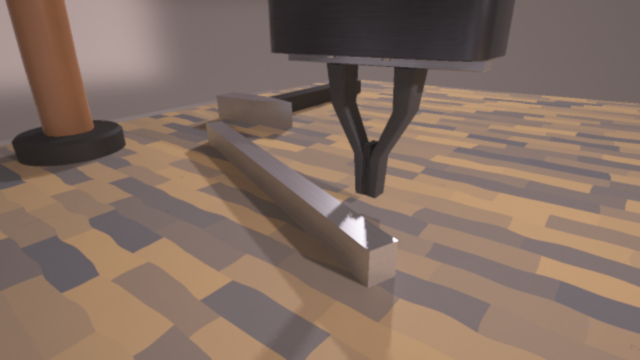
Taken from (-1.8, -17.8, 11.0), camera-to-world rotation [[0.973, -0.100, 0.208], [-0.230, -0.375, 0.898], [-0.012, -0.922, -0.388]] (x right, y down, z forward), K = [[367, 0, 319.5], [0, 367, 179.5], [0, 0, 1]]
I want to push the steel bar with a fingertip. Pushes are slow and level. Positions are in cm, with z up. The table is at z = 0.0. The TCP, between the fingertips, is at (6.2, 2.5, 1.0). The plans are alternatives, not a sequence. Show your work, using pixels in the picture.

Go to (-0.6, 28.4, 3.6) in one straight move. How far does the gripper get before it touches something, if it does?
Path of the gripper's tip: (369, 192) to (242, 92)
Height above the table: 1.0 cm to 3.6 cm
Nothing is in the way.
Answer: All the way

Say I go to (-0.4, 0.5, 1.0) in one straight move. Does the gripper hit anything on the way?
Path of the gripper's tip: (369, 192) to (270, 219)
Height above the table: 1.0 cm to 1.0 cm
After 2.7 cm, a finger hits the steel bar at (317, 186).
Answer: Yes.
